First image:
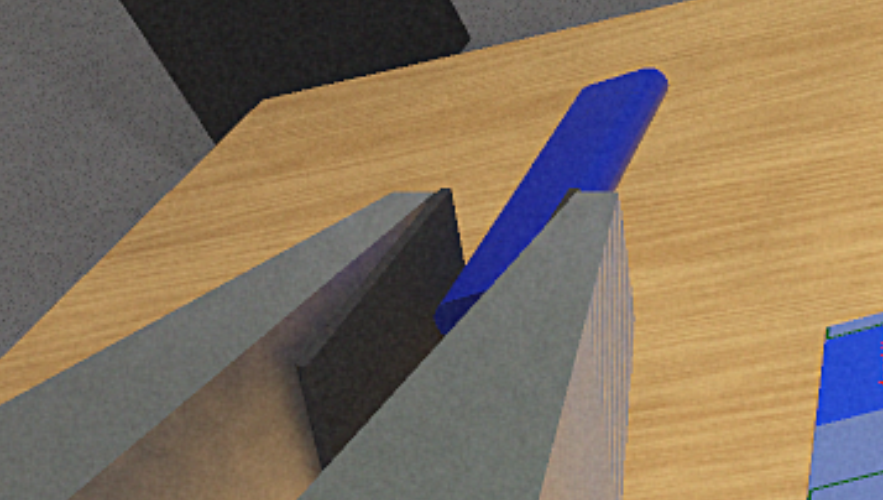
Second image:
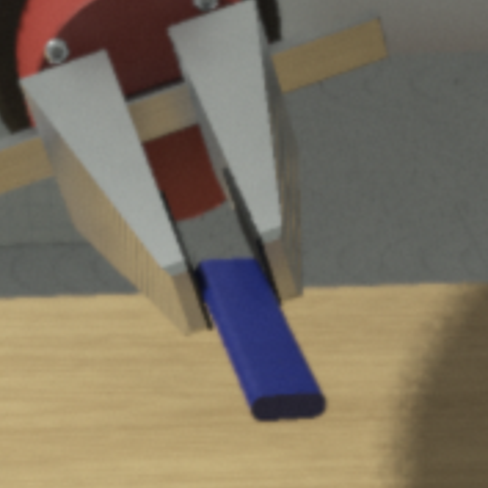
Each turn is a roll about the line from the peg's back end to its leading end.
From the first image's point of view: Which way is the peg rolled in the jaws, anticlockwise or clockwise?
anticlockwise
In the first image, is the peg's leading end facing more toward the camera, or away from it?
away
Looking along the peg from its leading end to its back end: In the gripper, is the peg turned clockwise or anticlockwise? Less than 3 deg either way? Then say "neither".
clockwise
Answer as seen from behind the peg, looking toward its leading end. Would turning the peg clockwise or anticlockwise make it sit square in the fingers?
clockwise
